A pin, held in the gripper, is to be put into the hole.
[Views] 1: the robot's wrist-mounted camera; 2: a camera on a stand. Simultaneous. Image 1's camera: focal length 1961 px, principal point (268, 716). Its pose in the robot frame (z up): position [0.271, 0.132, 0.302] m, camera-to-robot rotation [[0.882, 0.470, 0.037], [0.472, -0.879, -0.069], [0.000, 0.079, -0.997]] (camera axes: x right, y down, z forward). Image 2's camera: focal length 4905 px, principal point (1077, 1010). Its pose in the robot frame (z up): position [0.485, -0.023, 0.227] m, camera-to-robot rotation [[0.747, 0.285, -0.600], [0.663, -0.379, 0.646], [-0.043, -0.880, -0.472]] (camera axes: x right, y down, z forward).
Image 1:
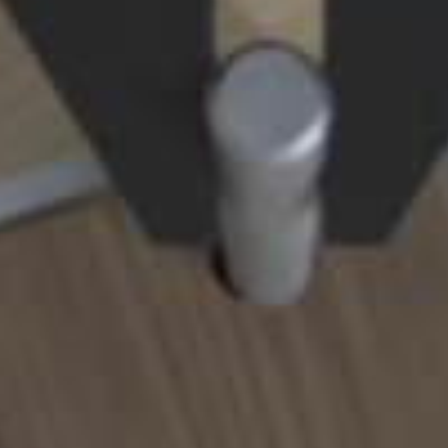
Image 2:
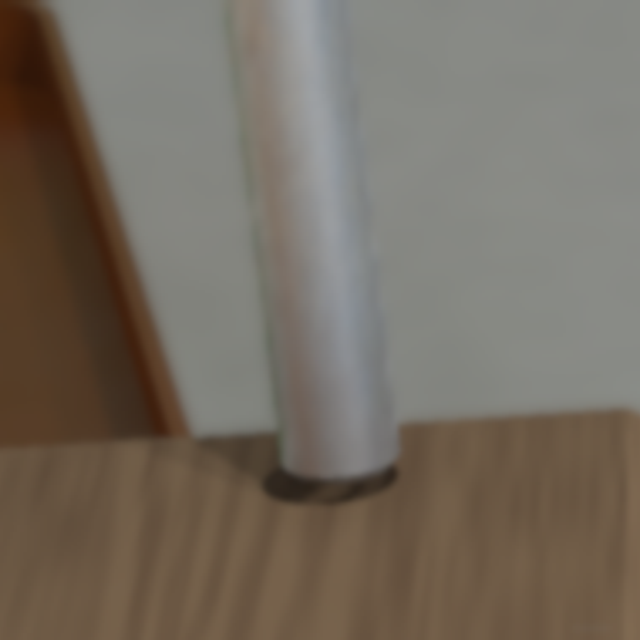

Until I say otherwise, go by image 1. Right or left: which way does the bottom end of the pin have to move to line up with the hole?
left
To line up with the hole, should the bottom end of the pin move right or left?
left
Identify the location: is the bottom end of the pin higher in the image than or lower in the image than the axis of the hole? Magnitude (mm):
1.3 mm lower
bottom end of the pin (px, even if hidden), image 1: (268, 267)
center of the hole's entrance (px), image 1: (253, 256)
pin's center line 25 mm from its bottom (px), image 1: (268, 221)
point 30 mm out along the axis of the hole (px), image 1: (250, 197)
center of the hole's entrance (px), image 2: (330, 479)
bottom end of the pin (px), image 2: (341, 465)
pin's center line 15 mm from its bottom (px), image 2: (313, 235)
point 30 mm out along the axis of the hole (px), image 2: (272, 11)
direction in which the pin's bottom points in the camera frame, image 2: [0.04, 0.88, 0.47]
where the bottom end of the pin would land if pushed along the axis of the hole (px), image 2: (344, 488)
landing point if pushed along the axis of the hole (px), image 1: (268, 270)
